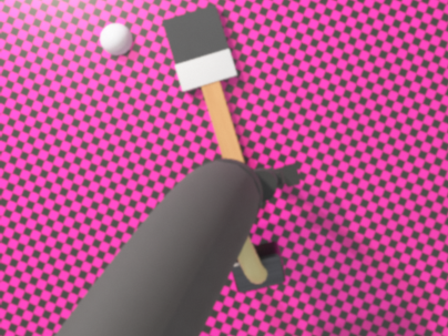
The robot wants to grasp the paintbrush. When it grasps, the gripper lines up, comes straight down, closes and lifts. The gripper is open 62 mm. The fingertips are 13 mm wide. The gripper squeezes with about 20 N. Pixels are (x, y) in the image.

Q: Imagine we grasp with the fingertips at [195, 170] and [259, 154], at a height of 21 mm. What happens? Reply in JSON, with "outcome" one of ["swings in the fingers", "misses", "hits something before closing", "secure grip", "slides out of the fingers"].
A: {"outcome": "misses"}
